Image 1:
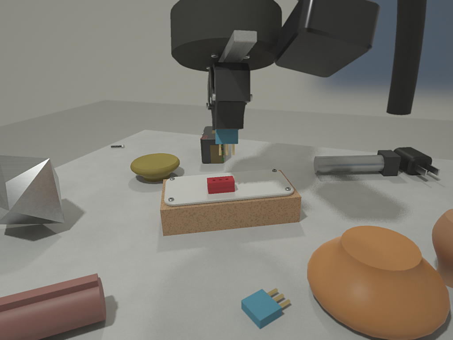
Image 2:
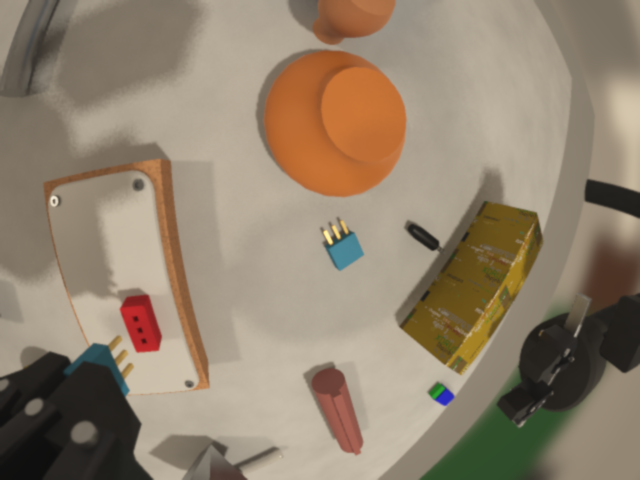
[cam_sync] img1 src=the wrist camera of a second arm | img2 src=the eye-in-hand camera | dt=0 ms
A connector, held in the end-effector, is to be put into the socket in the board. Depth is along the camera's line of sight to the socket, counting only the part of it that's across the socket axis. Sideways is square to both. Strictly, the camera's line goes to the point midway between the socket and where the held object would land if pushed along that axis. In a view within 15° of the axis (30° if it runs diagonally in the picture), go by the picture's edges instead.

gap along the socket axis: 20 mm
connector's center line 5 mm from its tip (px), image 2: (117, 360)

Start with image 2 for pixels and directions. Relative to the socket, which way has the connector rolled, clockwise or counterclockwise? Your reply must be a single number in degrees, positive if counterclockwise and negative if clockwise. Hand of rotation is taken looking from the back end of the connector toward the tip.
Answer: +1
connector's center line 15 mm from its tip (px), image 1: (226, 135)
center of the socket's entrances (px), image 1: (220, 179)
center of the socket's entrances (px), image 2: (139, 330)
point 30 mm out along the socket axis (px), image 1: (219, 142)
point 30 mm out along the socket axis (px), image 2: (121, 386)
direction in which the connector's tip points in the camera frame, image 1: [0.01, 1.00, 0.09]
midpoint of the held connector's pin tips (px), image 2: (125, 351)
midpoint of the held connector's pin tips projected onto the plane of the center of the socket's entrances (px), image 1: (227, 179)

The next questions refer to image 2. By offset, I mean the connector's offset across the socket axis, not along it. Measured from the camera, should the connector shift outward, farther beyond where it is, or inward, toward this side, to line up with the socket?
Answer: Outward
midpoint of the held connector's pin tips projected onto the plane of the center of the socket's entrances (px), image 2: (138, 318)
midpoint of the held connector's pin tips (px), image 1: (226, 155)
